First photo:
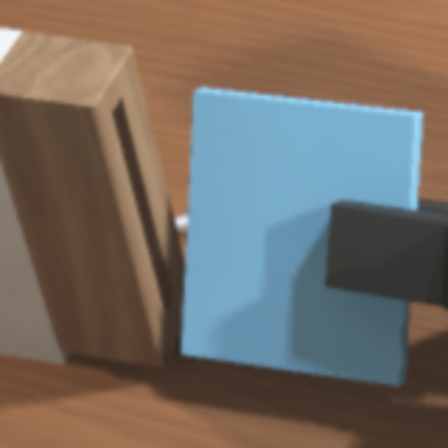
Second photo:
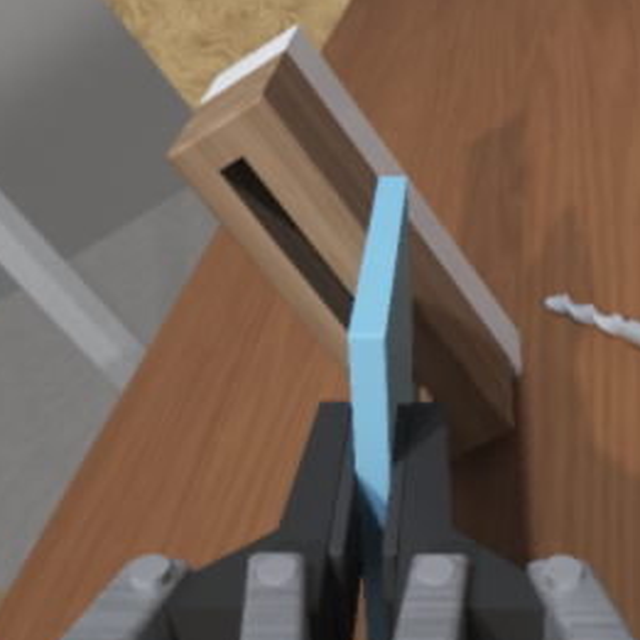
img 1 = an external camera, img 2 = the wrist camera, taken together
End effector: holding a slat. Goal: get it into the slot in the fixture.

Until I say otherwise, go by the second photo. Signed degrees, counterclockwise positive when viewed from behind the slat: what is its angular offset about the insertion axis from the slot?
-33

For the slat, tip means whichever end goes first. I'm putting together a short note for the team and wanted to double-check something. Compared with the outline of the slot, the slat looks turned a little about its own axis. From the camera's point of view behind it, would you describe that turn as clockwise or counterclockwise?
Clockwise

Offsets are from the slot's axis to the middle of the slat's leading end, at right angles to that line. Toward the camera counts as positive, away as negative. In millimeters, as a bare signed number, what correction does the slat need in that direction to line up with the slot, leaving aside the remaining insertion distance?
1.9

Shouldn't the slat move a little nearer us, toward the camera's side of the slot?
Yes

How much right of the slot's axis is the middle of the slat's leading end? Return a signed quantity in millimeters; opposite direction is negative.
12.5

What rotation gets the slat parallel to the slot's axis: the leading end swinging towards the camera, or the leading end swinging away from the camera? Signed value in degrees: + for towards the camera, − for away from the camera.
1
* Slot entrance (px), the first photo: [144, 209]
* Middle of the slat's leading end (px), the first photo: [191, 221]
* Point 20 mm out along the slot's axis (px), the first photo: [223, 221]
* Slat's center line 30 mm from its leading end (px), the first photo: [309, 236]
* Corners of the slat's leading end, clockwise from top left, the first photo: [193, 90], [201, 88], [189, 348], [181, 353]
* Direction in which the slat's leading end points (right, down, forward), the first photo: [-0.96, -0.10, 0.25]
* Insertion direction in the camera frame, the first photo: [-0.96, -0.12, 0.25]
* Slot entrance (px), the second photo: [336, 297]
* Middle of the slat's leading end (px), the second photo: [398, 335]
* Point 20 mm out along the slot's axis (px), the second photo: [324, 353]
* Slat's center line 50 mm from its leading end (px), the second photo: [378, 506]
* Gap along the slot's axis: 6.7 mm
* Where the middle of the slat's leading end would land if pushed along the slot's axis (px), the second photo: [400, 317]
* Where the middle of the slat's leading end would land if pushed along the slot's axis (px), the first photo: [165, 217]
